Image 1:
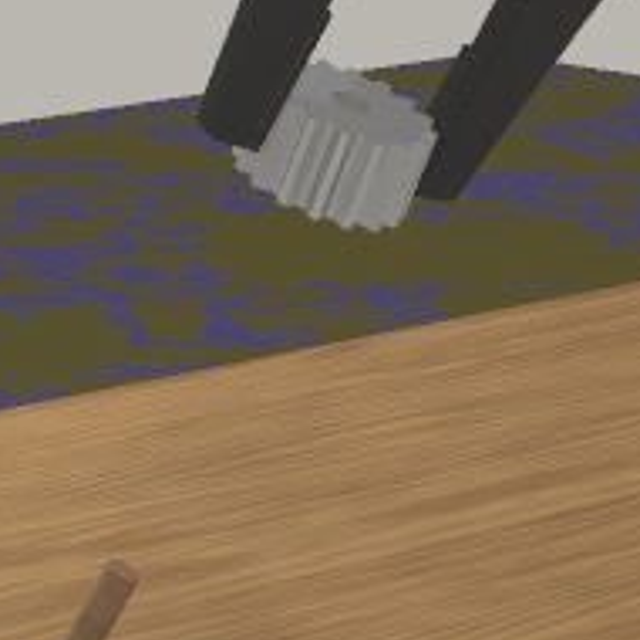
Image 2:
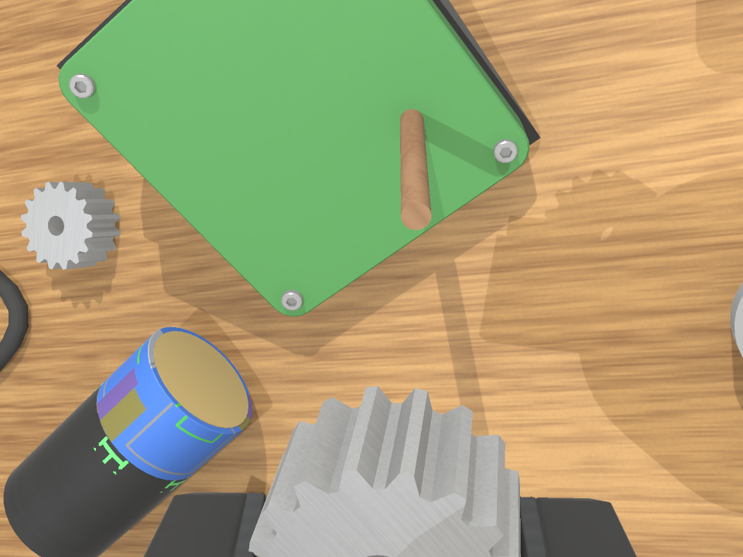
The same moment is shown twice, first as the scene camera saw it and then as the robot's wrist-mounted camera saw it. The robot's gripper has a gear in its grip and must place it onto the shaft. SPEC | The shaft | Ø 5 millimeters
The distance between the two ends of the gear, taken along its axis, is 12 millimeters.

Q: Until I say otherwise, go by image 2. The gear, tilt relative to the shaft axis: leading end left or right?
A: right
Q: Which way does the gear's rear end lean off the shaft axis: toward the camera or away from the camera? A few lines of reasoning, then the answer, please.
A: If it were straight, the gear would be seen about 44° from end-on
It's seen about 42° from end-on
Its rear end leans 44 - 42 = 2° toward the camera, so its leading end points away from the camera
So: toward
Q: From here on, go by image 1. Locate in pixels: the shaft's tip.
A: x=123, y=570
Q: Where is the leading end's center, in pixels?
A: x=318, y=184
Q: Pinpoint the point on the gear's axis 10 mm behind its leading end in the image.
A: x=345, y=115
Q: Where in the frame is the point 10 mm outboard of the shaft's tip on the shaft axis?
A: x=156, y=511
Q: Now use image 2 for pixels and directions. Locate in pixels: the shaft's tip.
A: x=416, y=216
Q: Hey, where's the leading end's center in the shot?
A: x=398, y=485
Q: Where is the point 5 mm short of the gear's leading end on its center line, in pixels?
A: x=392, y=521
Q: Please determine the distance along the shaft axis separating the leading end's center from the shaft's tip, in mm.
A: 62.1 mm
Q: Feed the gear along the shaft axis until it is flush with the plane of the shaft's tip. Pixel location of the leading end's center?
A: x=397, y=216
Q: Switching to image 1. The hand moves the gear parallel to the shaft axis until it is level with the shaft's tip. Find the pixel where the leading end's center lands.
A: x=106, y=567
